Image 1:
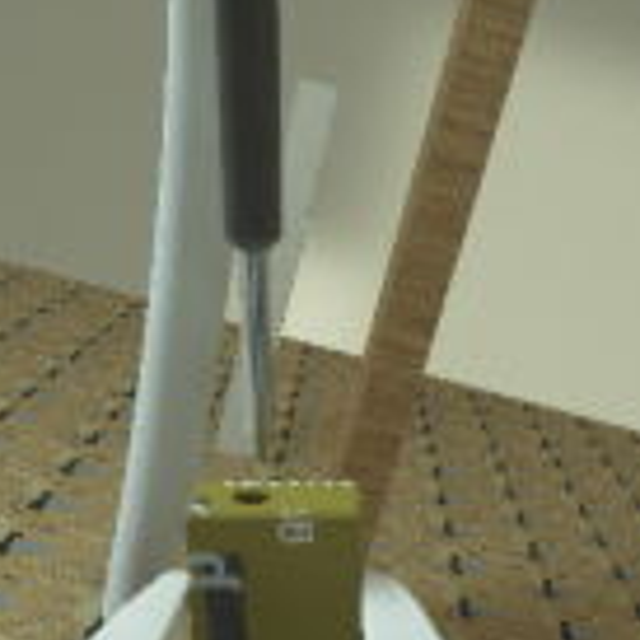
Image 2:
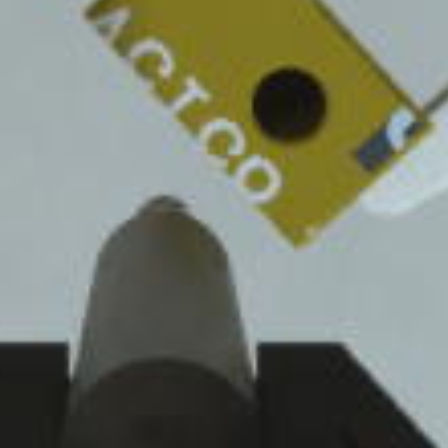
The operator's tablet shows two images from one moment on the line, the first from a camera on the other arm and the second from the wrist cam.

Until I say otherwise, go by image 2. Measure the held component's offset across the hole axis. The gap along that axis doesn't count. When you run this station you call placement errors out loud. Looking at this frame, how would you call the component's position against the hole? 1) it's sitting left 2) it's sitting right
1
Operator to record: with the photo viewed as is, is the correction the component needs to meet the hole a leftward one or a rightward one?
Rightward
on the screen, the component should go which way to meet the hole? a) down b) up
b
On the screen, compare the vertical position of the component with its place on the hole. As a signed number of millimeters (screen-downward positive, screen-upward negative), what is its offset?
+9.0 mm
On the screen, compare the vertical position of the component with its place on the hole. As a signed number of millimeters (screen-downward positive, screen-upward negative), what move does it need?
-9.0 mm
